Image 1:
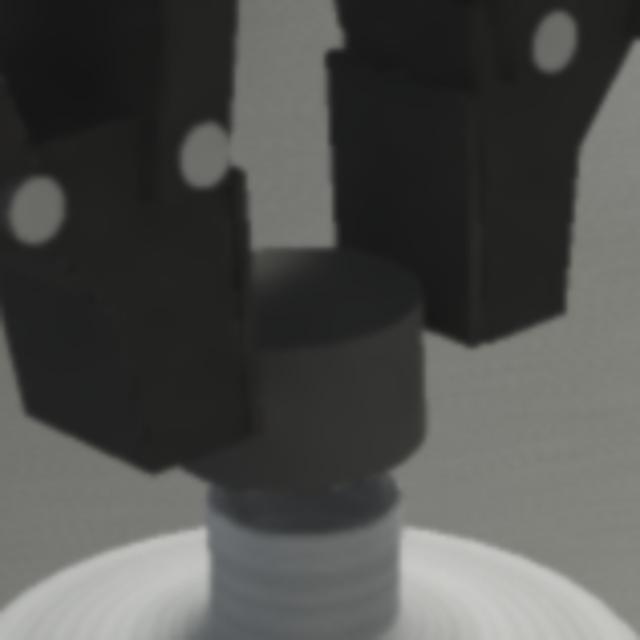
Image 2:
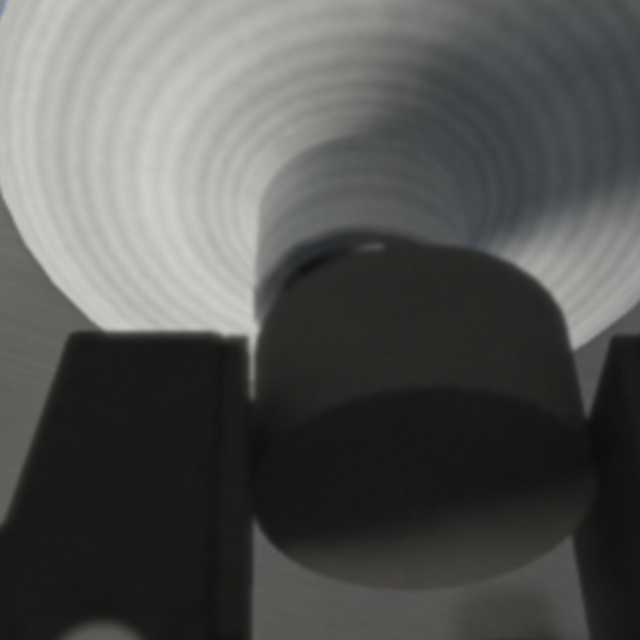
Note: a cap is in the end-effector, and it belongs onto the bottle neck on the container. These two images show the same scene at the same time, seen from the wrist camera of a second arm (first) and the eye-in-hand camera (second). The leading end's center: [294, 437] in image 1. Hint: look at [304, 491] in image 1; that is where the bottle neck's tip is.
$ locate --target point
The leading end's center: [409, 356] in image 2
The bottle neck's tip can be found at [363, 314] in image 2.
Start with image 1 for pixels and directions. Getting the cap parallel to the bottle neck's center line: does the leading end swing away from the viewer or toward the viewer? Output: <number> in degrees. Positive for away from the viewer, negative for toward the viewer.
1
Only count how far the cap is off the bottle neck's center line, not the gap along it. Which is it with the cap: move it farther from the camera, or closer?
Move it farther from the camera, 3.8 mm.
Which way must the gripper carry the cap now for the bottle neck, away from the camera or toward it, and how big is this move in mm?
Away from the camera, 3.8 mm.
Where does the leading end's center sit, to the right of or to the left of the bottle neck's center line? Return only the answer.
left
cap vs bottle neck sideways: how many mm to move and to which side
0.7 mm, right
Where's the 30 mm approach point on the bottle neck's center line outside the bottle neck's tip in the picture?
[299, 151]
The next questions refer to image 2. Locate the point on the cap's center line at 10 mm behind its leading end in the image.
[419, 469]
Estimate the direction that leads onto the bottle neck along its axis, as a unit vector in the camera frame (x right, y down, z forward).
[0.02, -0.74, 0.68]
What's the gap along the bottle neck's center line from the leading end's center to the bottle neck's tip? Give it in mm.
6.9 mm
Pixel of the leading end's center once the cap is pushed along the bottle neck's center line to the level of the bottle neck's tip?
[405, 291]
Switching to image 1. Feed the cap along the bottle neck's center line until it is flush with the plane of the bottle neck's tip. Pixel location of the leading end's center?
[295, 512]
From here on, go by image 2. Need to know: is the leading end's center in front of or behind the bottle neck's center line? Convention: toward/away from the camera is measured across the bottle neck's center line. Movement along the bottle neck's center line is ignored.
in front
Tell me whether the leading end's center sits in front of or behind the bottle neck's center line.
in front
